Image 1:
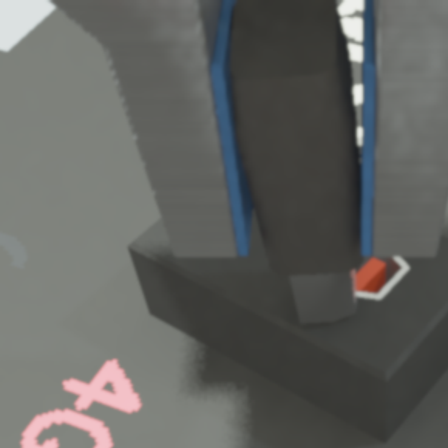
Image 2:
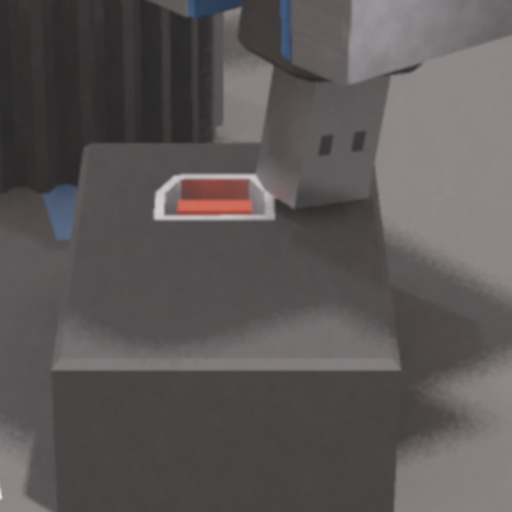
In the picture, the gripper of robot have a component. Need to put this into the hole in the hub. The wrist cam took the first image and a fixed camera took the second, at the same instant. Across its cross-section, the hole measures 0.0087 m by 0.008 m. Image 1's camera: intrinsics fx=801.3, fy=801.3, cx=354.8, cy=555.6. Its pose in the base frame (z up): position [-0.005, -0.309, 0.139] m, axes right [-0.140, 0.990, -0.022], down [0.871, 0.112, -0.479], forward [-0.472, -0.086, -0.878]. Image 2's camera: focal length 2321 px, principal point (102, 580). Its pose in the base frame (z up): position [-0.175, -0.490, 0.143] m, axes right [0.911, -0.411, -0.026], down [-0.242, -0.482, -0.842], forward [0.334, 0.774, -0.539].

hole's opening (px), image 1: (366, 269)
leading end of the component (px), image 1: (328, 298)
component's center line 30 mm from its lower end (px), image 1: (294, 94)
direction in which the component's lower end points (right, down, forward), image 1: [0.08, 0.36, 0.93]
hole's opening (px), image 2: (214, 197)
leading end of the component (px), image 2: (305, 190)
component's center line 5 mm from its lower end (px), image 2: (315, 135)
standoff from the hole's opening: 1 mm
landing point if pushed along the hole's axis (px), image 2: (305, 199)
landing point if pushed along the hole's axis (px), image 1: (328, 302)

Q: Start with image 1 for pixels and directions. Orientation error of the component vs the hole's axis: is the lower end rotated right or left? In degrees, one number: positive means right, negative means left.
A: 4

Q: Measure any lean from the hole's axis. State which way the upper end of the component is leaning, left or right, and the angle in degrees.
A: Left, 4 degrees

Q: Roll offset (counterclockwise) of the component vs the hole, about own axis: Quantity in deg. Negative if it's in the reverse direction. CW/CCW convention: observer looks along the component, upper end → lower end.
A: 35

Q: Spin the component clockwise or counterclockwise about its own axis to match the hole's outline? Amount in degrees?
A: clockwise, 35°

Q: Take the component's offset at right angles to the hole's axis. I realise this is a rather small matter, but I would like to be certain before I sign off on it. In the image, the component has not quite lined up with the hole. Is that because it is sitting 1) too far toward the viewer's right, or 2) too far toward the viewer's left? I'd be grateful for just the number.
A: 2

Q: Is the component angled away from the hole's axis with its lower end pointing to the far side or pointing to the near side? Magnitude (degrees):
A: far side, 8°

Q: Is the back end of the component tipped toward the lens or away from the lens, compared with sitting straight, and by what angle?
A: Toward the lens, 8°

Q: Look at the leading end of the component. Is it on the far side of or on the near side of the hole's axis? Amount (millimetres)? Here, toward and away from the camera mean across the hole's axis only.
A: near side, 6 mm

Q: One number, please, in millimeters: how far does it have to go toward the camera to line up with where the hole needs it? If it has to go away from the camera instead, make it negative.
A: -6 mm

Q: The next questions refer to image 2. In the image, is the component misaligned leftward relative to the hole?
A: No
